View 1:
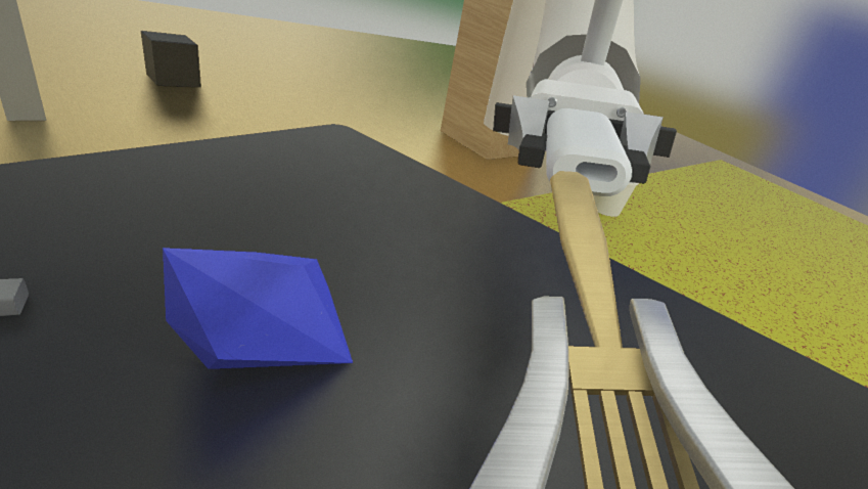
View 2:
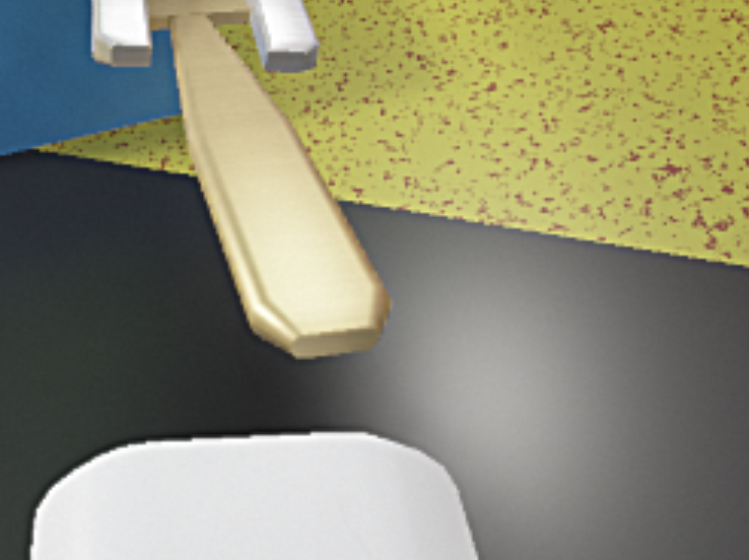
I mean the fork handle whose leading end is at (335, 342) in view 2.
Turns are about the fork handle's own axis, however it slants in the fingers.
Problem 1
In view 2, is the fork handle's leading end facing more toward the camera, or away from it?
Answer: toward
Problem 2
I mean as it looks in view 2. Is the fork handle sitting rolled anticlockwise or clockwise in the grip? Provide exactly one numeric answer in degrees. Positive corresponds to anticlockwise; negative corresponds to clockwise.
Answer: 5
